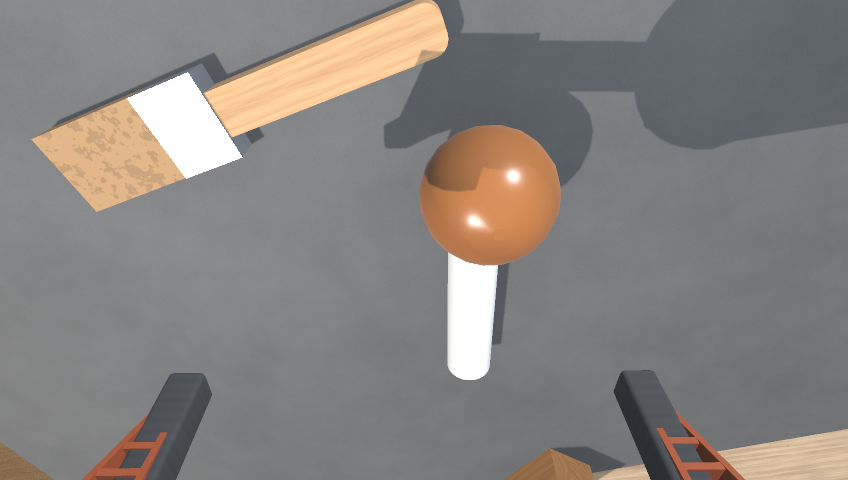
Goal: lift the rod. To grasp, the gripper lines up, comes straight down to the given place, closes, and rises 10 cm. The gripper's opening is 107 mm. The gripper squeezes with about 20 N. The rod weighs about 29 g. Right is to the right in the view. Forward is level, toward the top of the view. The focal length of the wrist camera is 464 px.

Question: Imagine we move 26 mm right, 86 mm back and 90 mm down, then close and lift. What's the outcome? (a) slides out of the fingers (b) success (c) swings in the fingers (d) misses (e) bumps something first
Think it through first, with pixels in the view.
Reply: Open fingertips: [363, 349] and [565, 348]
Their height above the table: 12 mm
Way in: clear.
The fingers overlap it by 11 mm from their tips.
Width at the pads: 22 mm
Once gripped, the pads press on it about 5° from head-on.
Weight: about 29 g
Center of mass: [470, 310], 27 mm horizontally from the middle of where it's gripped
The pads can hold that.
Answer: b

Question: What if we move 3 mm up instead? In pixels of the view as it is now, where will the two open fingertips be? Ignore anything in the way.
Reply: [205, 392] and [619, 389]

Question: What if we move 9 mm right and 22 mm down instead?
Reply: [266, 323] and [620, 322]

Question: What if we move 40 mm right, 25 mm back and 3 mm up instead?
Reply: [368, 448] and [735, 445]

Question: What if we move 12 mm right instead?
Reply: [254, 383] and [659, 380]

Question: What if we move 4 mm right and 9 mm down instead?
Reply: [237, 356] and [620, 354]

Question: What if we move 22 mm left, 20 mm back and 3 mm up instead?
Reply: [143, 441] and [525, 437]

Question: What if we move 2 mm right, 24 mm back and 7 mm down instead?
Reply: [245, 416] and [595, 413]
